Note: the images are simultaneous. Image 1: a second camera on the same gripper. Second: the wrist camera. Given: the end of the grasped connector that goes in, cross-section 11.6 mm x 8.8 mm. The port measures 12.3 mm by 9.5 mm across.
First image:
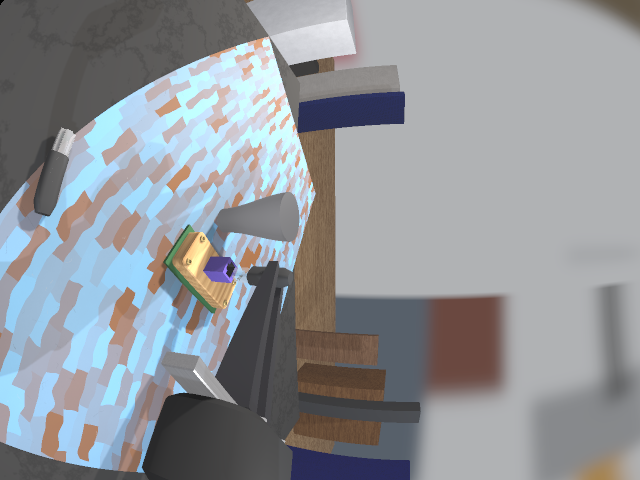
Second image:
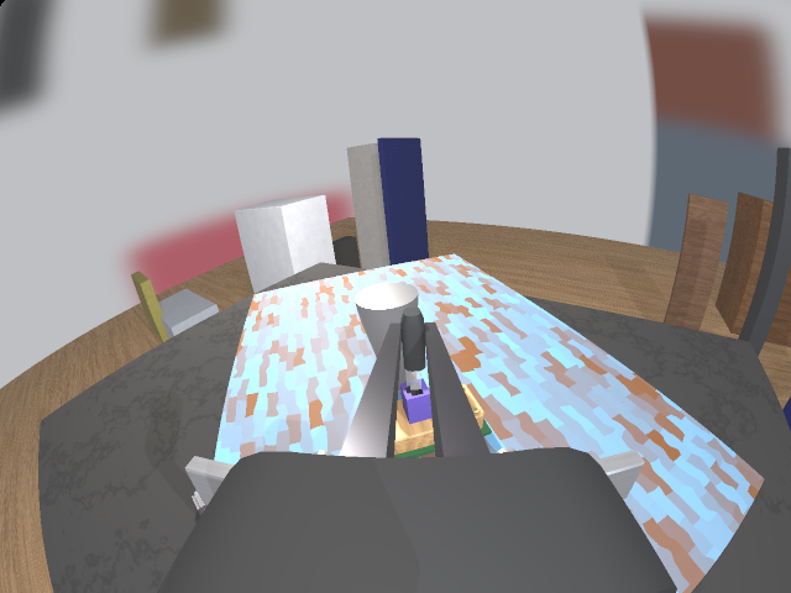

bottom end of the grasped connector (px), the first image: (236, 274)
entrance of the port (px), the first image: (230, 270)
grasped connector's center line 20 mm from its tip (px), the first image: (256, 276)
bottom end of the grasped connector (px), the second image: (416, 383)
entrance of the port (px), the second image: (415, 388)
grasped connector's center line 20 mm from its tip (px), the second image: (414, 356)
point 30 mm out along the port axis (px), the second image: (411, 349)
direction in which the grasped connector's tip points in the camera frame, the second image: [0.05, 0.90, 0.43]
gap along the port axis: 7.9 mm
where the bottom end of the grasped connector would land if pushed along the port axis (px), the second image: (416, 393)
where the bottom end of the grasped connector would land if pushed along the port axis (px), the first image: (228, 274)
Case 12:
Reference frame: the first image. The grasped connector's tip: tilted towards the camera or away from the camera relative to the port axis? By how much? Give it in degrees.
1° towards
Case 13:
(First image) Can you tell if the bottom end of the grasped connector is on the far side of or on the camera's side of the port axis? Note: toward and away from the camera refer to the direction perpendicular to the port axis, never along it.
camera's side
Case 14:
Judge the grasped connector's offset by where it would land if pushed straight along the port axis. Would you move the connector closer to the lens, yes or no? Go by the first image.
No
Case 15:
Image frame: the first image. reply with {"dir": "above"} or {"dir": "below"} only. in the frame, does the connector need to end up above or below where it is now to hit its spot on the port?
{"dir": "above"}
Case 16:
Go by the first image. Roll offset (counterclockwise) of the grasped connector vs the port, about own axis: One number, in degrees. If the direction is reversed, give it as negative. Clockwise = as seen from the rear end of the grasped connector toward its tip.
-16
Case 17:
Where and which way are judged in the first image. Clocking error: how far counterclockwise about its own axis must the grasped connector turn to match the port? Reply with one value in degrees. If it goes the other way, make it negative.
16
